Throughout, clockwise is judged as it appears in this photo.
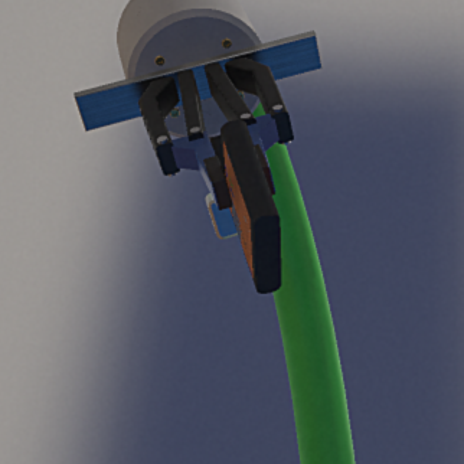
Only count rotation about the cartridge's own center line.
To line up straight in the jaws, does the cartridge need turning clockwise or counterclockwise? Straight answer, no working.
counterclockwise
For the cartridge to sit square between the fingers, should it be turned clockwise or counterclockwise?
counterclockwise
